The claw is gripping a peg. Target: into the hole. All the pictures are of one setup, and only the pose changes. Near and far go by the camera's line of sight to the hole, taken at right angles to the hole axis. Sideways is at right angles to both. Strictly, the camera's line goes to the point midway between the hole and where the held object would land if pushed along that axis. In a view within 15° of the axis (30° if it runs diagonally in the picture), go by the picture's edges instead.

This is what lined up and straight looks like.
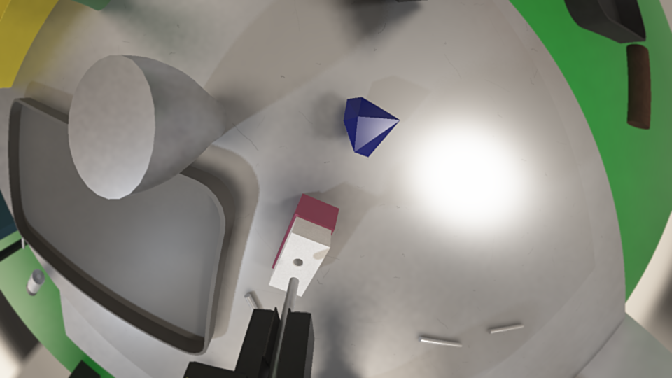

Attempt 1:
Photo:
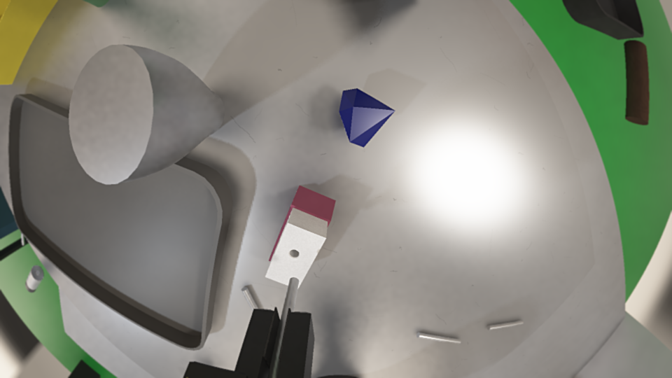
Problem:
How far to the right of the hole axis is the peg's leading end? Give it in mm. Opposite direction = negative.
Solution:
3
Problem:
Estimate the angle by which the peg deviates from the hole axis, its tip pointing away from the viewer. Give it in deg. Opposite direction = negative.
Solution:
0.0
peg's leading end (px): (294, 280)
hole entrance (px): (294, 254)

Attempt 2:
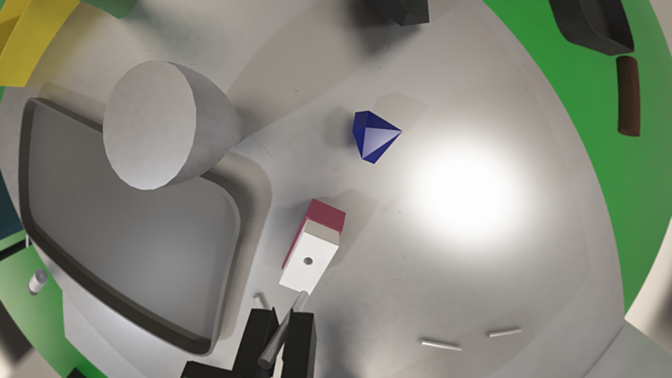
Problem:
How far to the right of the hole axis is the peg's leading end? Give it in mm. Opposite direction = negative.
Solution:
1
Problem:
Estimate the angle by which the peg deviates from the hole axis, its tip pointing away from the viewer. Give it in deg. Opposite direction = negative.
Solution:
14.8
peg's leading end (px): (304, 294)
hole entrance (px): (308, 261)

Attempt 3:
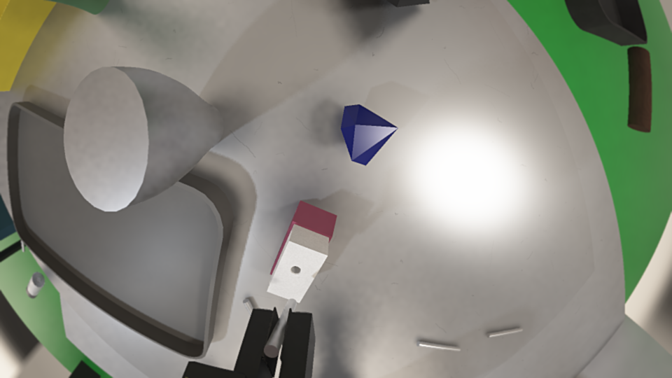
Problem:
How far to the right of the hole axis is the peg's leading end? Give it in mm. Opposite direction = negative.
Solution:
1
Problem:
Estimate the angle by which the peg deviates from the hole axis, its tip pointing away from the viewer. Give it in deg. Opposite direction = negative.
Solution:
32.3
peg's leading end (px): (292, 302)
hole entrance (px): (295, 270)

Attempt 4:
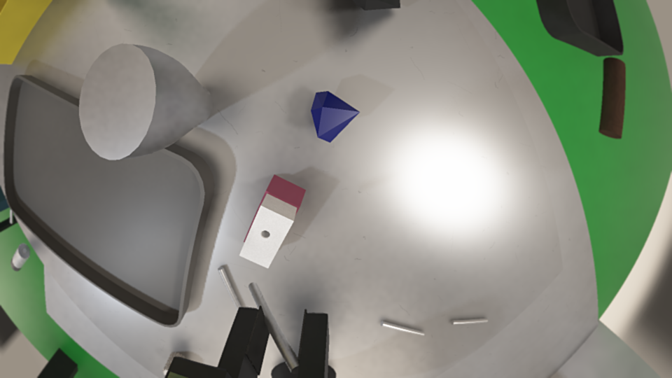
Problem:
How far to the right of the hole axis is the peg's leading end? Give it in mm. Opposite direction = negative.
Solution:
2
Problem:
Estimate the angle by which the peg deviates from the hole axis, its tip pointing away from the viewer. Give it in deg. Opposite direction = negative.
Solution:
18.6
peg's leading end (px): (253, 286)
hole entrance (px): (265, 234)

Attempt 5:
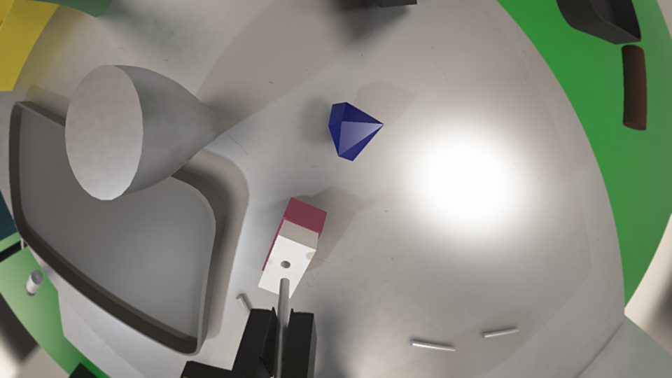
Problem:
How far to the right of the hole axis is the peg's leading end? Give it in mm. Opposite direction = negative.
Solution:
2
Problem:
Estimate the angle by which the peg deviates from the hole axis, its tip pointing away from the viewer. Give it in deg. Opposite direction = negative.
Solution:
2.6
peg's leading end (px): (284, 281)
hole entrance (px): (285, 264)

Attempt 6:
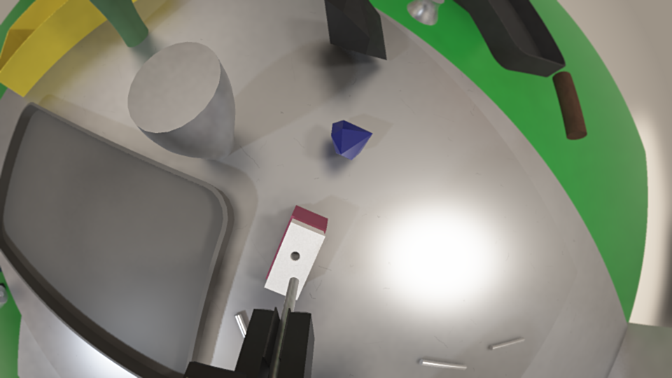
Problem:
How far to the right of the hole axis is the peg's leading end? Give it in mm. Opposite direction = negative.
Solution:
1
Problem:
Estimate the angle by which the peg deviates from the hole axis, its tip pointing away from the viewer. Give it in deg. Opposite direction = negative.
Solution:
-24.5
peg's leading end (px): (294, 280)
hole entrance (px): (295, 256)

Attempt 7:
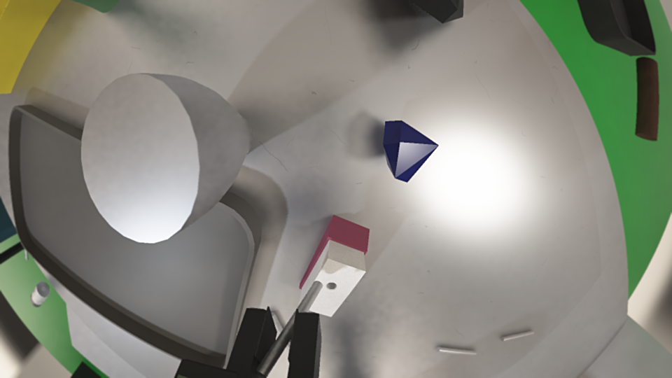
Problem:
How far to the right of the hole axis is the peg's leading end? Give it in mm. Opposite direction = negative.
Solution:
-6
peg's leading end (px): (318, 284)
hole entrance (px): (331, 286)
